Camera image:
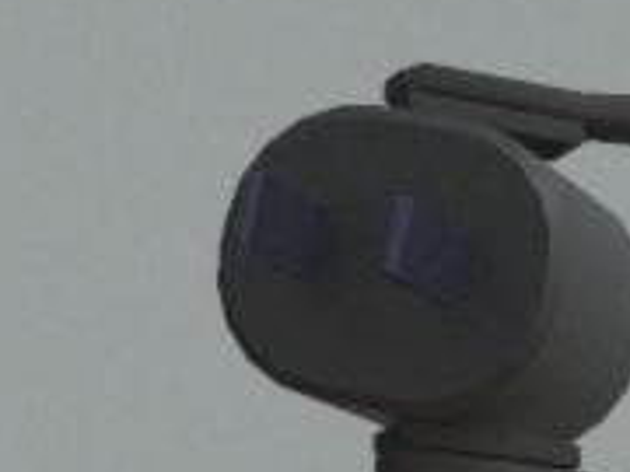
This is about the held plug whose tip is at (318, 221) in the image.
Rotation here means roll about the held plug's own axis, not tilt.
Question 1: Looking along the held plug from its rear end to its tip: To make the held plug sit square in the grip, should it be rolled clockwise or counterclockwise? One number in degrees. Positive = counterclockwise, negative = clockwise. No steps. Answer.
-14
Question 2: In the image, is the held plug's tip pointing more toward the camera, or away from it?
toward
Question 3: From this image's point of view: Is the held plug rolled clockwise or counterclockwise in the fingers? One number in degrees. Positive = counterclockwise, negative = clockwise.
-14
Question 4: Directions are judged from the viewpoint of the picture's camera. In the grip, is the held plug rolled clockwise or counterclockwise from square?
clockwise
